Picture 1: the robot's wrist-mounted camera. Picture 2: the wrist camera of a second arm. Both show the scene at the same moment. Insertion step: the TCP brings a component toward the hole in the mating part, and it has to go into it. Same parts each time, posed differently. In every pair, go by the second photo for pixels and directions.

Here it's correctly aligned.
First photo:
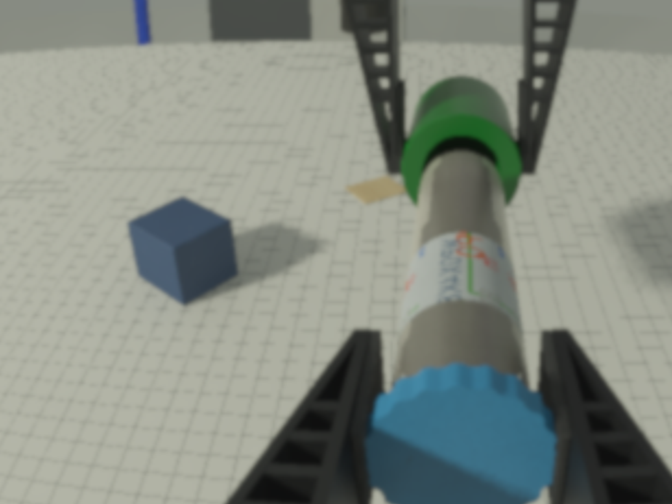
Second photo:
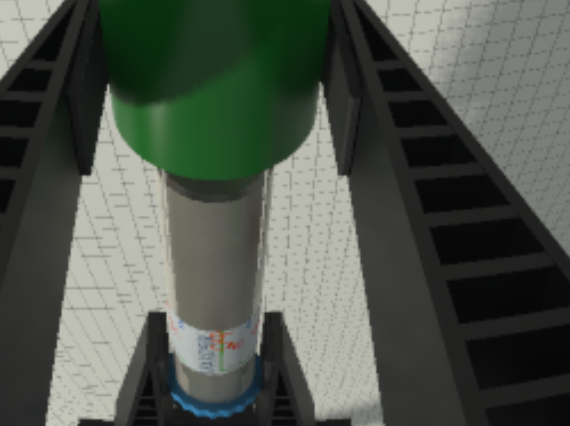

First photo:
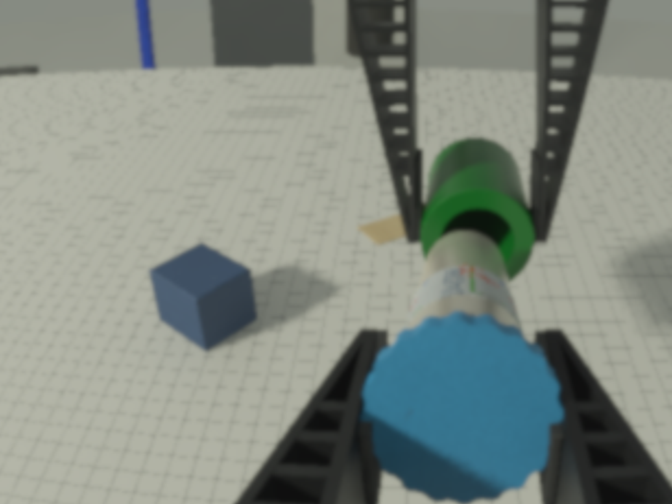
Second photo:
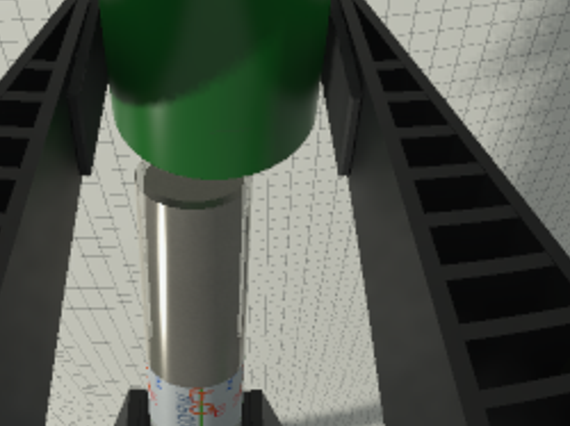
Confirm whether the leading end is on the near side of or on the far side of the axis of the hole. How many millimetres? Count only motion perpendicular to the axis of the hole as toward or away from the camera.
Near side, 0.2 mm
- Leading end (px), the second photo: (193, 170)
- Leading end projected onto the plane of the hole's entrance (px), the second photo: (191, 103)

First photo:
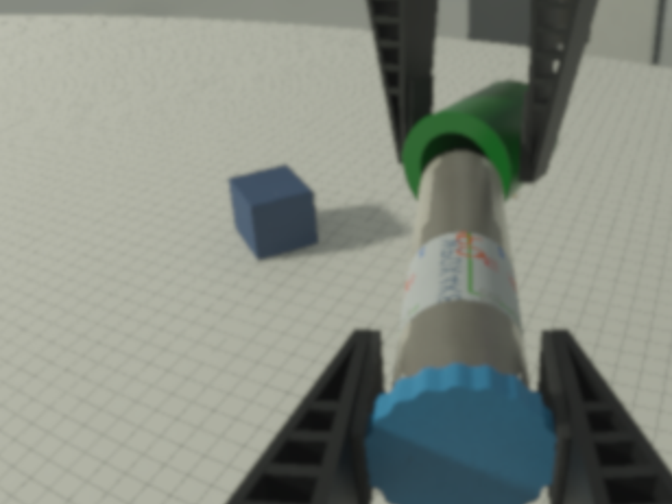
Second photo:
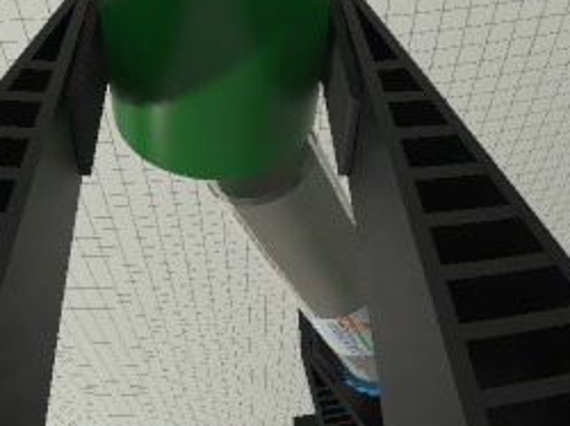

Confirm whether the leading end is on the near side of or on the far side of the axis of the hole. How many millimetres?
Far side, 0.5 mm
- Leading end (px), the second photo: (257, 153)
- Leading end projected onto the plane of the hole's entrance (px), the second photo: (261, 101)
